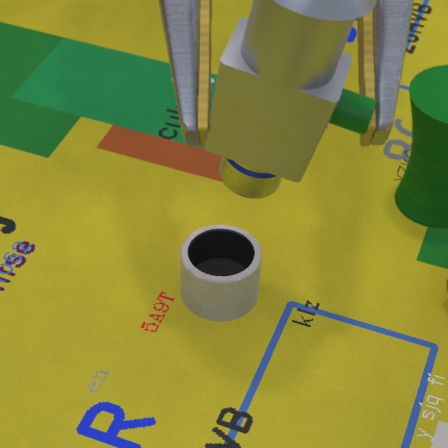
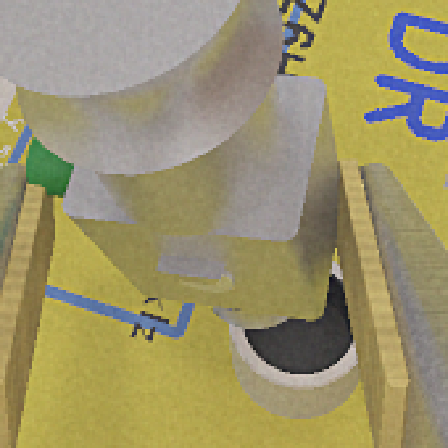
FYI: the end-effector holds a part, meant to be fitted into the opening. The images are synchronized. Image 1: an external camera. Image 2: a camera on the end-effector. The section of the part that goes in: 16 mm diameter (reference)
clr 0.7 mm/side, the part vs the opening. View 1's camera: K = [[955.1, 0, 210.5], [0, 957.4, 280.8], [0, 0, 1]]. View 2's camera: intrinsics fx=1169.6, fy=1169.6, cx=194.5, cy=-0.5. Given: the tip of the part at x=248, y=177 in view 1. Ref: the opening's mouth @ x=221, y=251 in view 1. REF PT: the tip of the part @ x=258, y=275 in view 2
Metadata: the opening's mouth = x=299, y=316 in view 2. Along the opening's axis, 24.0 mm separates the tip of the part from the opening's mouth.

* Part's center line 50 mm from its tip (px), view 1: x=303, y=9
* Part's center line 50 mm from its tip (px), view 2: x=165, y=87
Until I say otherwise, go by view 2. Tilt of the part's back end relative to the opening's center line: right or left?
Left
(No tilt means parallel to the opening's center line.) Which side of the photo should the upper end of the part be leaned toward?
The right.
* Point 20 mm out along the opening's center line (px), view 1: x=223, y=196
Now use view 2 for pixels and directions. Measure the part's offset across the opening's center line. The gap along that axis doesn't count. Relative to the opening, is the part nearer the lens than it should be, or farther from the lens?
Nearer
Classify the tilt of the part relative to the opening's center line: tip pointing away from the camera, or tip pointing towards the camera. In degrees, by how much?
0 degrees
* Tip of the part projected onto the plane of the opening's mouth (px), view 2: x=259, y=337
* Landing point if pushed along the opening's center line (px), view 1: x=244, y=244
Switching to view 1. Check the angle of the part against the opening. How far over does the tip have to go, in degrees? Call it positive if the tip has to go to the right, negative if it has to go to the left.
+11°
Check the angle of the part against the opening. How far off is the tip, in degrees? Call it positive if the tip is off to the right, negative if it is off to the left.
-11°
